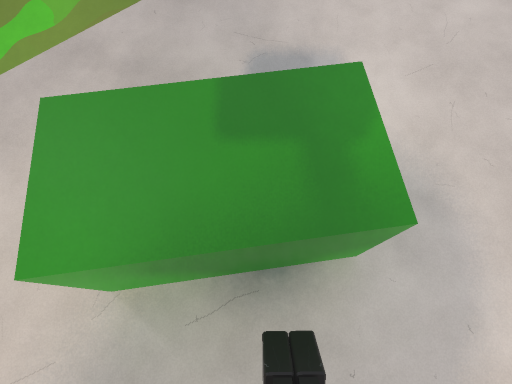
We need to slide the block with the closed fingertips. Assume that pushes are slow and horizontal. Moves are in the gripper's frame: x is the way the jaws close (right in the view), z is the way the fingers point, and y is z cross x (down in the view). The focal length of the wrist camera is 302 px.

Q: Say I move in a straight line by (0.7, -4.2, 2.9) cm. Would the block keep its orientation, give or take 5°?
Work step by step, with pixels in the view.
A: The push goes from (287, 355) to (297, 208).
In the view, it goes mostly up.
The center of mass is at (222, 189). Projected to the push's height, it's at (220, 183).
The push's line passes right of the center of mass.
Pushing up, right of the center of mass, turns it counterclockwise.
Answer: No.
